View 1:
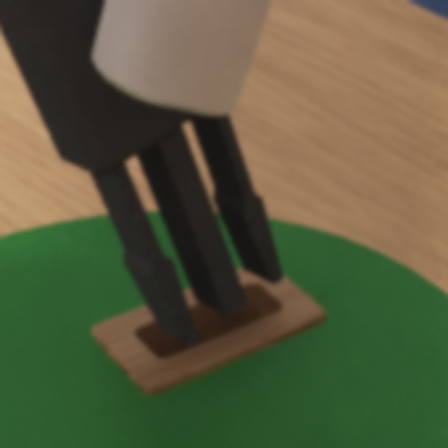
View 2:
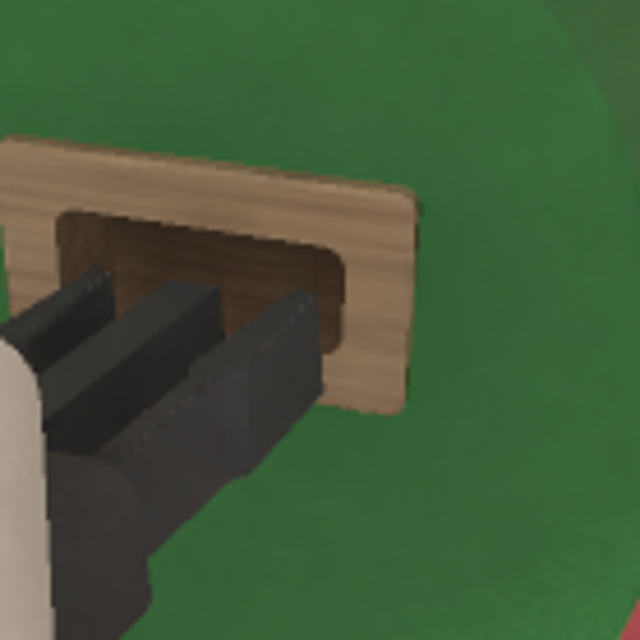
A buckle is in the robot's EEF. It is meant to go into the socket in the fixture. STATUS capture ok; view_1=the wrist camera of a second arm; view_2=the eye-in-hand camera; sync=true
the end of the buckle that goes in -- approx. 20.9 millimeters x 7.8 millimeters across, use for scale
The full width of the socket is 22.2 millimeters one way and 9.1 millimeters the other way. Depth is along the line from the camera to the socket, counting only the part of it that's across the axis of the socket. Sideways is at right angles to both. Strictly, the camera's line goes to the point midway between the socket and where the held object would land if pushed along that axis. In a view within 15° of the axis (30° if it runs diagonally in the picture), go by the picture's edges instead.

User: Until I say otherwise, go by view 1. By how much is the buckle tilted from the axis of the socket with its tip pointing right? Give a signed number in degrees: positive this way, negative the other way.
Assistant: 12
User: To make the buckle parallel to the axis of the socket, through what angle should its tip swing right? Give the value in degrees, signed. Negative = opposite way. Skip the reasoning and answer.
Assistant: -12
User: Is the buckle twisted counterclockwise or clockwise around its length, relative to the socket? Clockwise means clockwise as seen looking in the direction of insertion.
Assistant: Counterclockwise
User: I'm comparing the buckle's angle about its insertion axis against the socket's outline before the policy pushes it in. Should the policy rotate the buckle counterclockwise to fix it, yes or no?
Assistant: No.
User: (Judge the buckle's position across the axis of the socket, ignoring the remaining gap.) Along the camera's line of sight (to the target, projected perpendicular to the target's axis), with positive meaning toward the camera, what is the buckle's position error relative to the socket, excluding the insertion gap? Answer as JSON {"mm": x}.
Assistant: {"mm": 1.1}
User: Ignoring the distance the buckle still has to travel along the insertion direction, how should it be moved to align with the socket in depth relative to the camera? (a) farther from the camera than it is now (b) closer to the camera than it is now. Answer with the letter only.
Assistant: a
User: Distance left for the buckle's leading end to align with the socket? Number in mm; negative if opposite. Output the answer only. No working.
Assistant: 2.2
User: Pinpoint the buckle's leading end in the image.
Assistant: [222, 303]
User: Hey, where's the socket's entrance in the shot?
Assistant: [209, 319]
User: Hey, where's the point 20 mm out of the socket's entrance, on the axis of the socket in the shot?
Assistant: [191, 197]
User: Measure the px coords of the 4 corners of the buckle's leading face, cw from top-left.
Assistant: [159, 330], [252, 262], [284, 277], [190, 347]
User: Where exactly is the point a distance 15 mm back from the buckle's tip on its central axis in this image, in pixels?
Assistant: [187, 213]
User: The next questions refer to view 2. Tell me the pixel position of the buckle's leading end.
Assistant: [202, 331]
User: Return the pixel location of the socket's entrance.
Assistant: [196, 282]
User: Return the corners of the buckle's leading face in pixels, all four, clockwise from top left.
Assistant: [86, 269], [316, 292], [324, 396], [100, 366]
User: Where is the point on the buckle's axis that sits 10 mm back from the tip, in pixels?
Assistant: [131, 387]
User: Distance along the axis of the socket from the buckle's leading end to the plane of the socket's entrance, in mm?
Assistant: 3.2 mm
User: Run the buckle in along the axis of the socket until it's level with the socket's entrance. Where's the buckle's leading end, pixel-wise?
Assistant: [217, 308]
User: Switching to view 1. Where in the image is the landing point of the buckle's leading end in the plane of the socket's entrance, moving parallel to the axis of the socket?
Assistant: [225, 321]
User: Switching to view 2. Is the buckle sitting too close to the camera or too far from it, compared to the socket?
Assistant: Too far
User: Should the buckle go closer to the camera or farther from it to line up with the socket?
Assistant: Closer
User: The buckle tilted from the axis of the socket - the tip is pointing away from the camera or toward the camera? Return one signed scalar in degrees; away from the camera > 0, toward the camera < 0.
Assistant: 2
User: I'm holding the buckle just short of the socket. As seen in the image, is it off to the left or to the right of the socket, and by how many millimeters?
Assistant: To the right, 2.3 mm
